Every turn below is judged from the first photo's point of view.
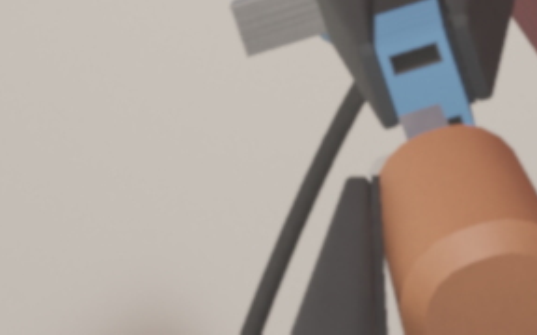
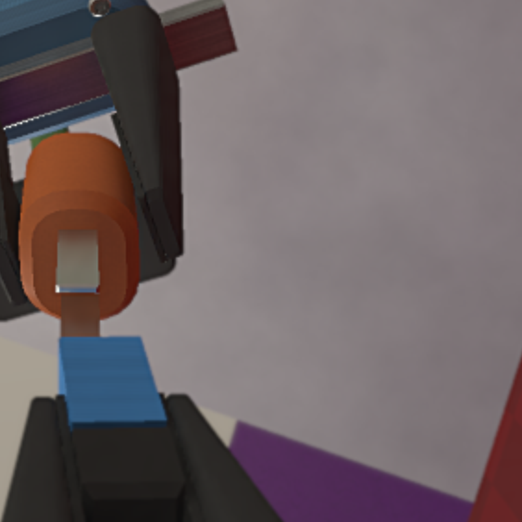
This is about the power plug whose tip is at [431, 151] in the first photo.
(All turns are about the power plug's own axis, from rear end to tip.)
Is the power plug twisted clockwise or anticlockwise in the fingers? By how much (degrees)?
anticlockwise, 16 deg
